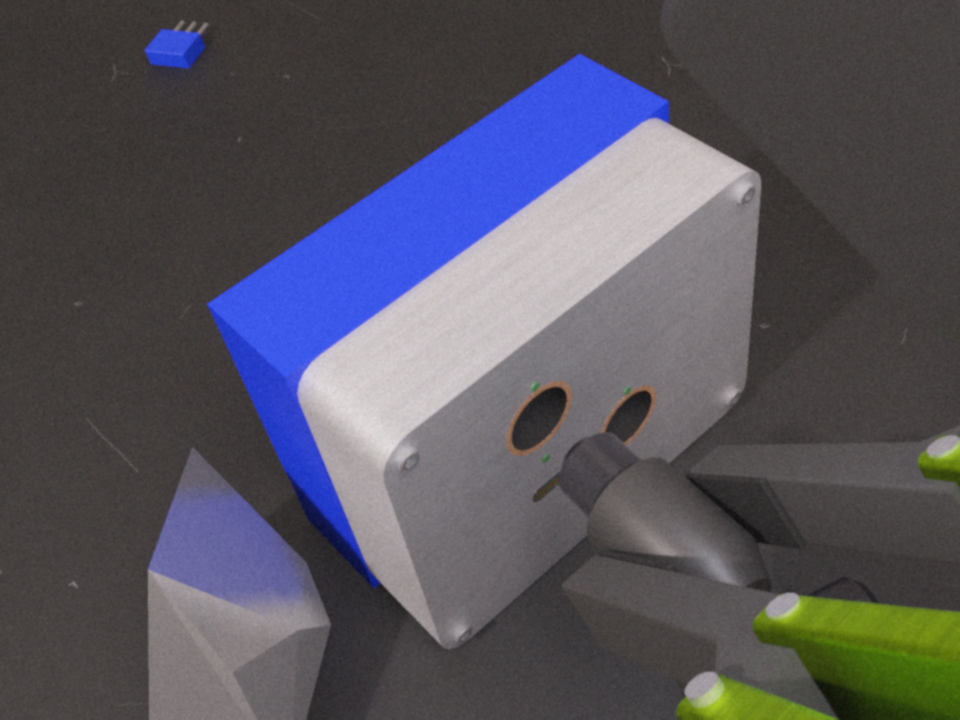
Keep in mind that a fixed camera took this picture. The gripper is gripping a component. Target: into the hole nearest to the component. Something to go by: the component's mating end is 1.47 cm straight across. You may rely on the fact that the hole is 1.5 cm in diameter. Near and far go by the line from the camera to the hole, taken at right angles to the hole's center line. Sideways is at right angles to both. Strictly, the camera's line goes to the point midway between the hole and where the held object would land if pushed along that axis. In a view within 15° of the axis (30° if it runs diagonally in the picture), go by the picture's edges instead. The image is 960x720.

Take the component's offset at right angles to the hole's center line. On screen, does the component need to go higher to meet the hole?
Yes

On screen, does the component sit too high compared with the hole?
No

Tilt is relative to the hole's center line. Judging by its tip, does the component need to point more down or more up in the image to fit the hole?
down

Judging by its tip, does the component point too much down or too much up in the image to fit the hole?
up

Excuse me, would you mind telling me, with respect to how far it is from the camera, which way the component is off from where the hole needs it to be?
Too far from the camera

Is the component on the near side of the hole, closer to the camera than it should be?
No

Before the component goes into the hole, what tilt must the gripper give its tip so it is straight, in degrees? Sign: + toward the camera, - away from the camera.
+4.9°

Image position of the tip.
(581, 457)

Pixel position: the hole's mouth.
(539, 418)

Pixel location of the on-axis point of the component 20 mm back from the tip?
(651, 522)

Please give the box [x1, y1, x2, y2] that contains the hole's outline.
[511, 386, 567, 450]

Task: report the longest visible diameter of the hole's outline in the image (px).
76

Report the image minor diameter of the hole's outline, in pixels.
37

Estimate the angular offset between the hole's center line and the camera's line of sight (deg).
61.1

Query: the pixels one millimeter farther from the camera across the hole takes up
2.5

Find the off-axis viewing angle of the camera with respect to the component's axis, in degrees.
59.2

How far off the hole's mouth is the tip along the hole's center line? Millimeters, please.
11.9 mm

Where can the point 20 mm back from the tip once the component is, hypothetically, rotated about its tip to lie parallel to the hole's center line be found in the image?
(659, 519)

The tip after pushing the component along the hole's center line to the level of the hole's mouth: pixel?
(539, 422)

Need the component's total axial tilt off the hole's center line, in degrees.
6.1
